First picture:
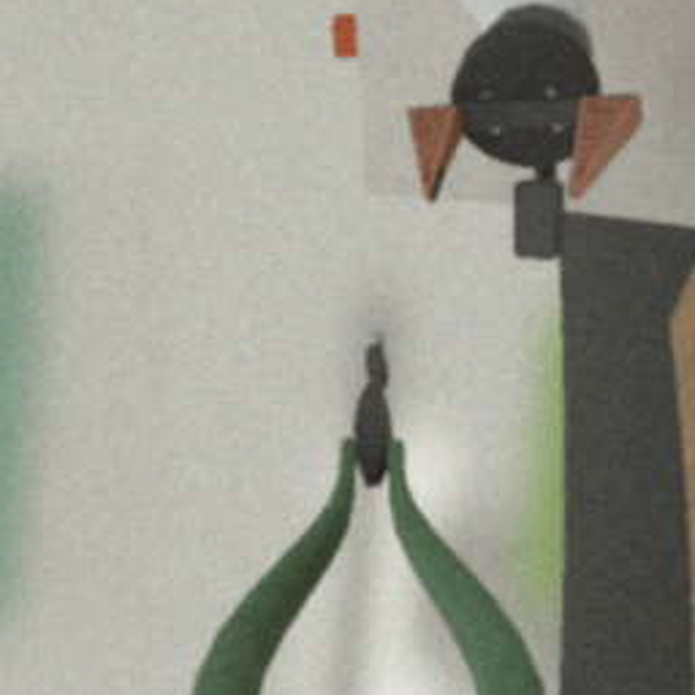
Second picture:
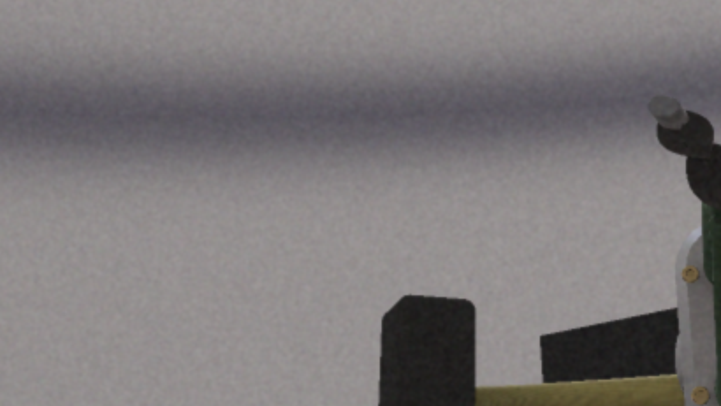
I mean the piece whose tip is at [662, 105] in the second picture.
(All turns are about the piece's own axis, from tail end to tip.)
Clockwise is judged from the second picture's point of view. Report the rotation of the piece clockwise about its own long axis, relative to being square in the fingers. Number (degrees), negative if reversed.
16
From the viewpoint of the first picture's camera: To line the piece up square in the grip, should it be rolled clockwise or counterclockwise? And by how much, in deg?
clockwise, 16°
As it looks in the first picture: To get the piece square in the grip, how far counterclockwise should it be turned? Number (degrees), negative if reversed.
-16
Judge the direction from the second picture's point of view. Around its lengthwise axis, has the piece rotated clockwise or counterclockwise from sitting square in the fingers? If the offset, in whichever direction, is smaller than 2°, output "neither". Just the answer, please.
clockwise
